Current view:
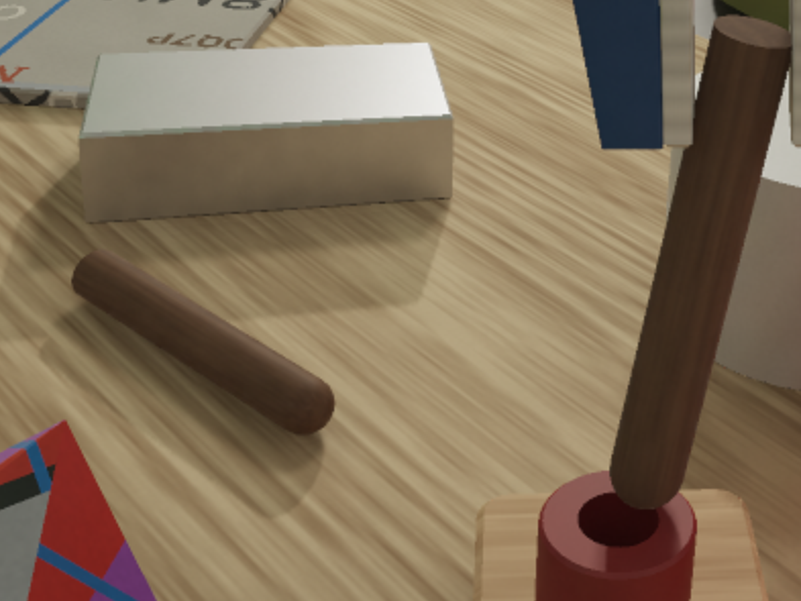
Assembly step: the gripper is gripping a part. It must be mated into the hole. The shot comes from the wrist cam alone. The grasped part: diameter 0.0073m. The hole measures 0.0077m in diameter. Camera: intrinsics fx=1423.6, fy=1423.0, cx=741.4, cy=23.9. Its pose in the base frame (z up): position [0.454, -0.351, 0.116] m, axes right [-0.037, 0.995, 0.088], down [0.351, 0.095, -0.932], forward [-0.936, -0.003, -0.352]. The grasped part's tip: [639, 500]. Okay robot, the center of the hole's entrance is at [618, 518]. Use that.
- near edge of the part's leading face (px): [639, 511]
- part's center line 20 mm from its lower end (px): [683, 322]
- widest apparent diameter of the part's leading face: 34 px
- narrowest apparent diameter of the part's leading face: 22 px
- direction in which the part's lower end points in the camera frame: [-0.22, 0.92, 0.31]
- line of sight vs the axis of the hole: 50°
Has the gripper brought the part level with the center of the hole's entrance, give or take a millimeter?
yes
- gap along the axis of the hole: 0.3 mm
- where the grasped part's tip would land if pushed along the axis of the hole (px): [639, 502]
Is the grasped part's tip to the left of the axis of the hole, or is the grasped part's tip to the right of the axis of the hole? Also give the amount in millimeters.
1.9 mm right
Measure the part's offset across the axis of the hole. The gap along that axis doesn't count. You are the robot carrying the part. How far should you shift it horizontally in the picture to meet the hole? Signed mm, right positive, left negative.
-1.9 mm
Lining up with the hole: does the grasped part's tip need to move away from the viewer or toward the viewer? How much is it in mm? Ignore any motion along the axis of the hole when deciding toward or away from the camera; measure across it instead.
2.5 mm toward
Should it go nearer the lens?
Yes
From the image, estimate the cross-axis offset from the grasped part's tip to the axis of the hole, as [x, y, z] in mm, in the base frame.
[2.6, -1.8, 0.0]
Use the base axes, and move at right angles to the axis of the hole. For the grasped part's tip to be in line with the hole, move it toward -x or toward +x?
+x
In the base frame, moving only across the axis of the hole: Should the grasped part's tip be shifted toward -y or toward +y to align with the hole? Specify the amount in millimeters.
1.8 mm -y
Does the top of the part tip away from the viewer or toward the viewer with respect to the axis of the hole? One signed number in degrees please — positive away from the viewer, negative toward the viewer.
2
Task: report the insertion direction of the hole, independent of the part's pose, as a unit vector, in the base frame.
[0.00, 0.00, -1.00]
